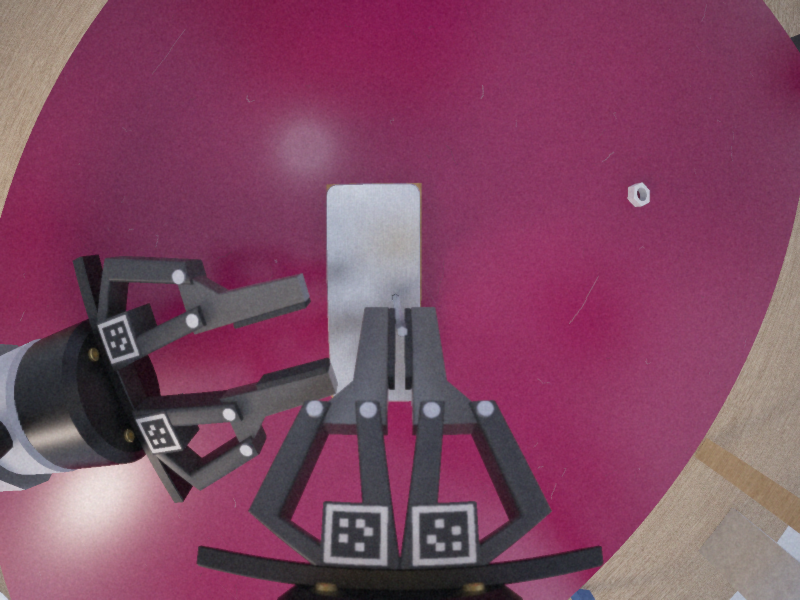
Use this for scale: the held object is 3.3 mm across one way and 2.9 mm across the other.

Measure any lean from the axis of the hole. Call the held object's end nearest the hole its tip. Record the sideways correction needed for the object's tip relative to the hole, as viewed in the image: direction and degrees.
Right, 2.2°
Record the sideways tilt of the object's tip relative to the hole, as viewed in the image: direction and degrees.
Left, 2.2°
